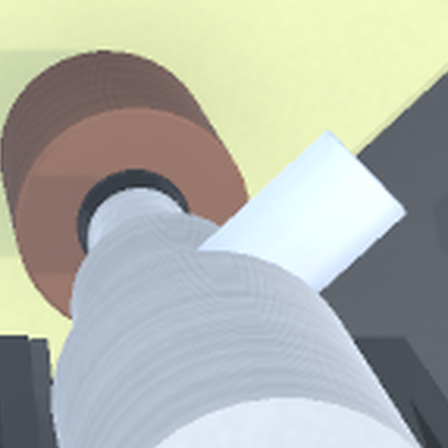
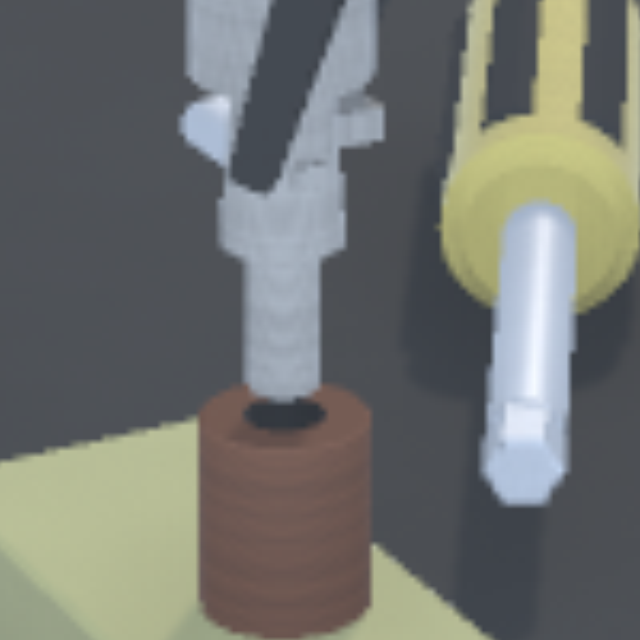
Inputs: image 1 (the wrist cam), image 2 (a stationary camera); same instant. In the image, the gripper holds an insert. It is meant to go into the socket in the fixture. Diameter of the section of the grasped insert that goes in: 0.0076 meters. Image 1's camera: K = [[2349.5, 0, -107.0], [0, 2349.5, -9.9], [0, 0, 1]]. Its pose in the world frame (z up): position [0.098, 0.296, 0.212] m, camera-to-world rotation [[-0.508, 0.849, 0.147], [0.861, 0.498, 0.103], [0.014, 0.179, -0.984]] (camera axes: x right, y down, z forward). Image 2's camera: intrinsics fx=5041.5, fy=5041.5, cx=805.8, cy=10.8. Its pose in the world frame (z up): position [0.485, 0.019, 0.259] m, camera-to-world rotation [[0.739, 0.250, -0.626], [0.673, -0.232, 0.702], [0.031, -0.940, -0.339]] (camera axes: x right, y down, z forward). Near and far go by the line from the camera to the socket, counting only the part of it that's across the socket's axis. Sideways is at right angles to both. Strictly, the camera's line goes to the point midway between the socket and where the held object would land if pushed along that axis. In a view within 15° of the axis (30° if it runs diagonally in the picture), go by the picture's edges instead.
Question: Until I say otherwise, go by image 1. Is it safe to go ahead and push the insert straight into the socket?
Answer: Yes. It's lined up and straight, so slide it straight in.
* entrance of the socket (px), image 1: (134, 224)
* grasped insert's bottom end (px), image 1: (138, 237)
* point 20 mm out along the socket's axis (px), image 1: (168, 307)
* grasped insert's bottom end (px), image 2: (284, 384)
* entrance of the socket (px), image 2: (284, 413)
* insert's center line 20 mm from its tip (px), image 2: (282, 204)
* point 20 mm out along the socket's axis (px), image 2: (283, 234)
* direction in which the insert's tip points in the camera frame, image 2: [-0.03, 0.94, 0.34]
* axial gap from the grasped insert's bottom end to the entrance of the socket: 3.3 mm
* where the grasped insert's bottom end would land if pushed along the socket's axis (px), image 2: (284, 414)
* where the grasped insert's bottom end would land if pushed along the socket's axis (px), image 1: (133, 224)
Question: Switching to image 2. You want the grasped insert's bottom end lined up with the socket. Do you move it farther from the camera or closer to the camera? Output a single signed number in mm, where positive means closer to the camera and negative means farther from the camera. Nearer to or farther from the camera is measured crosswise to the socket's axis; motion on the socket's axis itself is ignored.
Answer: -0.1
